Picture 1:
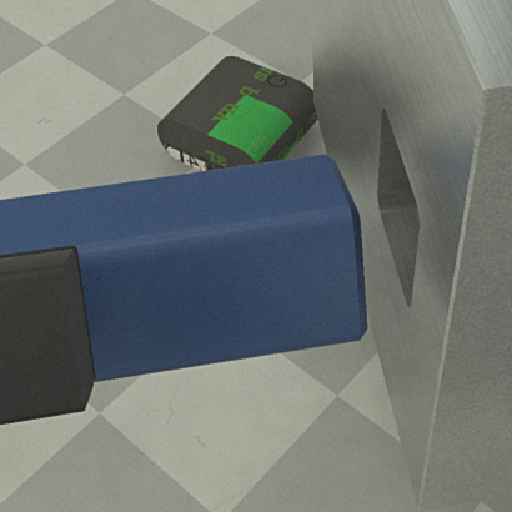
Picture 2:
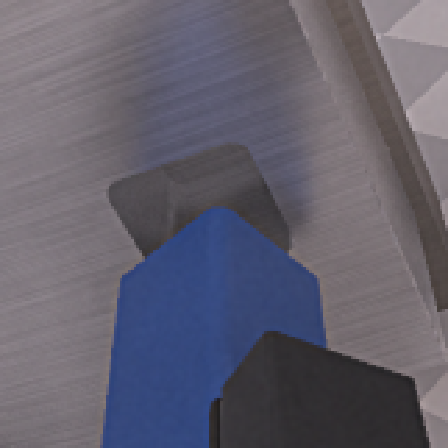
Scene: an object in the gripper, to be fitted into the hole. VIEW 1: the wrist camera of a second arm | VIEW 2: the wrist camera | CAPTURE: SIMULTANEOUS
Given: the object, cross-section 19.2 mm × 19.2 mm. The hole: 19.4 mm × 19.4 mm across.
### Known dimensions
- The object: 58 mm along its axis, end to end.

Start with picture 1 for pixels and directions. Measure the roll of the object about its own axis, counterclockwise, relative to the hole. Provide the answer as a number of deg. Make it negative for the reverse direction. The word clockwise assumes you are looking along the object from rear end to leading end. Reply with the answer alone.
22

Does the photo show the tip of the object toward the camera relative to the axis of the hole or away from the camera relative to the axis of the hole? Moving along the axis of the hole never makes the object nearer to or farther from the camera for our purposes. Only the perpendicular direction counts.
away

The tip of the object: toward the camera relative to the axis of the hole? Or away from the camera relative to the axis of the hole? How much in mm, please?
away, 4.4 mm

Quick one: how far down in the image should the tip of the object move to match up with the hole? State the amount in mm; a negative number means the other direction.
-3.6

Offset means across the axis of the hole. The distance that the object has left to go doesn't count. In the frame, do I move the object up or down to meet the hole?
up

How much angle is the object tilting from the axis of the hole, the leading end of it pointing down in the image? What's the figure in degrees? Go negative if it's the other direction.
-1

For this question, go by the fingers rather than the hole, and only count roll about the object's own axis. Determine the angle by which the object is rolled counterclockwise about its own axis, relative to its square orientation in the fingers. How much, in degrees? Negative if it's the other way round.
-18
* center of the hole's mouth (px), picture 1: (396, 208)
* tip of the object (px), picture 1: (350, 243)
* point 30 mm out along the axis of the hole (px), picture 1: (158, 240)
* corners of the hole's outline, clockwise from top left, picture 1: (382, 99), (420, 215), (410, 315), (376, 202)
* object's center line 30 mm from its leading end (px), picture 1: (119, 277)
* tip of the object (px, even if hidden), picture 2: (219, 279)
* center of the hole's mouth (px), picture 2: (201, 219)
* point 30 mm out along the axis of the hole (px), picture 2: (195, 393)
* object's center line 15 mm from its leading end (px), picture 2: (219, 364)
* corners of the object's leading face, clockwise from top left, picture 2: (124, 279), (219, 205), (313, 278), (219, 345)
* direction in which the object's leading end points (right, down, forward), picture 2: [-0.01, -0.44, 0.90]
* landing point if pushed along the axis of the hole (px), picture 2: (219, 250)
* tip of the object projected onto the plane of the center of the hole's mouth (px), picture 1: (394, 237)
